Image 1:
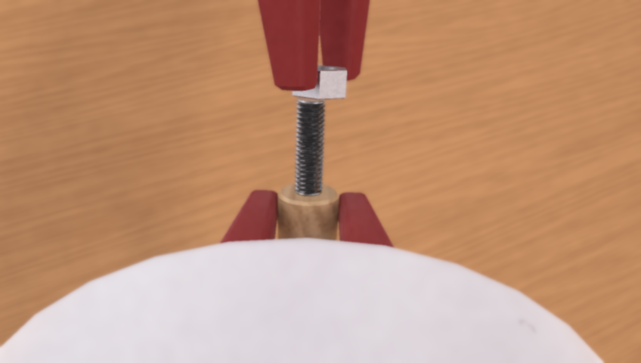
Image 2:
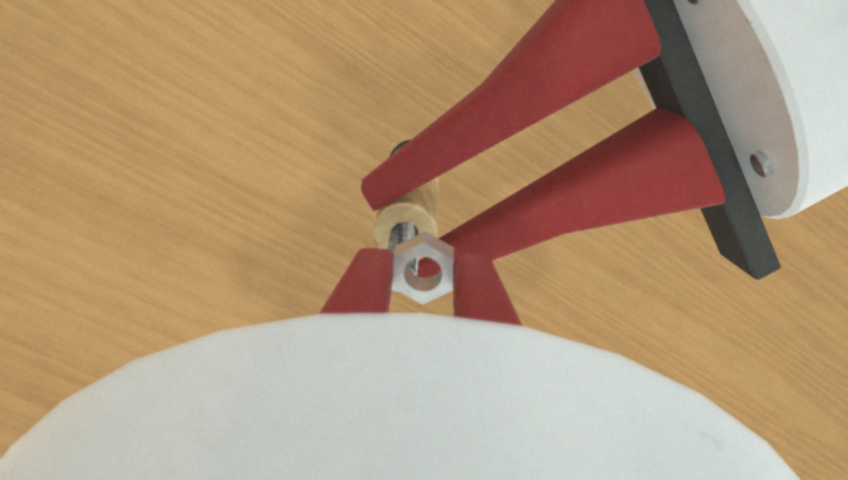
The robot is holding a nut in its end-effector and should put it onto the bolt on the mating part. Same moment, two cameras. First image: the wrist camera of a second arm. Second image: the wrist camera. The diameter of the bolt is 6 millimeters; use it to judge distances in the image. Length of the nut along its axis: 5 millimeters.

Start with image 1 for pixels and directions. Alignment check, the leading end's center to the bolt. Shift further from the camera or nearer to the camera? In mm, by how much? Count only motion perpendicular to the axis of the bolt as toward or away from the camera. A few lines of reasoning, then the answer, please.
Image 1: leading end at (318, 95), bolt at (311, 99)
Image 2: leading end at (424, 261), bolt at (399, 278)
Let g be the gap along the axis, d the offset away from image 1's camera, and s the offset to the right in image 1
s ≈ 1.4 mm
In image 1 it looks 0.7 mm out along the axis: 0.98 g + 0.18 d = 0.7
In image 2 it looks 3.9 mm across the axis (right is positive): -0.81 d - 0.59 s = 3.9
Solving: g = 1.8 mm, d = -5.8 mm
Answer: 5.8 mm further
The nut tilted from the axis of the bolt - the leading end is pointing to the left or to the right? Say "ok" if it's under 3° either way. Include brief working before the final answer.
Leading end at (318, 95)
10 mm back along its center line: (321, 40)
If it were straight, that would be at (320, 40)
The difference has a component of 0.9 px to the right
At about 5.54 px/mm, that's 0.9 / 5.54 = 0.2 mm
Its back end leans asin(0.2 / 10) = 1° that way, so its leading end points to the left
Answer: ok
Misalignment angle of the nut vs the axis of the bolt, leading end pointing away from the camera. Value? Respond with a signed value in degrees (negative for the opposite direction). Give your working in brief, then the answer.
If it were straight, the nut would be seen about 80° from end-on
It's seen about 81° from end-on
Its back end leans 81 - 80 = 1° further from the camera, so its leading end points nearer to the camera
Answer: -1
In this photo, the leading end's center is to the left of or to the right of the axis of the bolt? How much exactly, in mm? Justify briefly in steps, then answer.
Leading end at (318, 95), bolt at (311, 99)
Gap along the axis ≈ 1.8 mm
Pushed straight on, it lands at (318, 105)
Its miss has a component of 7.5 px to the right
Scale that way ≈ 5.19 px/mm
Offset = 7.5 / 5.19 = 1.4 mm
Answer: 1.4 mm right
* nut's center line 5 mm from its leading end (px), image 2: (423, 273)
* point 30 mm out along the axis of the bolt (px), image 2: (386, 376)
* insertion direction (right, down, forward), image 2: [0.03, -0.39, 0.92]
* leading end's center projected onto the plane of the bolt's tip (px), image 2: (425, 256)
